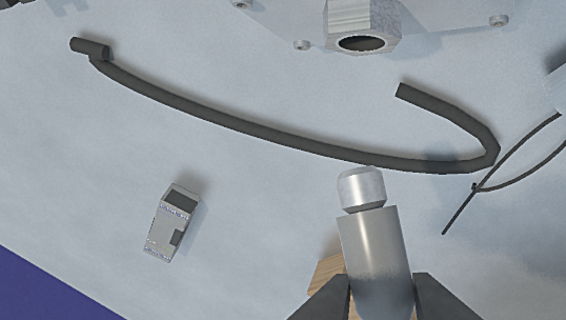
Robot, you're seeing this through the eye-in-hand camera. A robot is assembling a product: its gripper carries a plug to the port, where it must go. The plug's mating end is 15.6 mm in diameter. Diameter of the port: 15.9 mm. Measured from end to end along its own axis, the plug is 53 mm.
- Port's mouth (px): [361, 43]
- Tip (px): [357, 169]
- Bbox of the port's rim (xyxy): [338, 35, 385, 51]
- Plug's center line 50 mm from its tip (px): [388, 317]
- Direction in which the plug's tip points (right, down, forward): [-0.21, -0.98, -0.07]
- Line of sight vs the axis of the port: 72 degrees
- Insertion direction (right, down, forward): [-0.02, -1.00, -0.06]
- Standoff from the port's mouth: 42.7 mm
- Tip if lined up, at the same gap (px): [364, 171]
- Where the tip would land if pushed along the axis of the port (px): [354, 35]
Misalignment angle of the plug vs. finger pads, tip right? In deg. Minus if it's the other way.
-11
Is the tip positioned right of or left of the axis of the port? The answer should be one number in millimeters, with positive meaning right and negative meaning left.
-2.3
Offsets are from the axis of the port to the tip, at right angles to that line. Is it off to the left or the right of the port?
left
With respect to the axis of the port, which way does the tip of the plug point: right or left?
Left
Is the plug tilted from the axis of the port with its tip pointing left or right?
Left
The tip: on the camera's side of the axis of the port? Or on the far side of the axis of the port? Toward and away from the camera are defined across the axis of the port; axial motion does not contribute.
Camera's side
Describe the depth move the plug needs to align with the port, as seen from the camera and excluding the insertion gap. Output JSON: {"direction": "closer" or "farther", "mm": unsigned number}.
{"direction": "farther", "mm": 7.7}
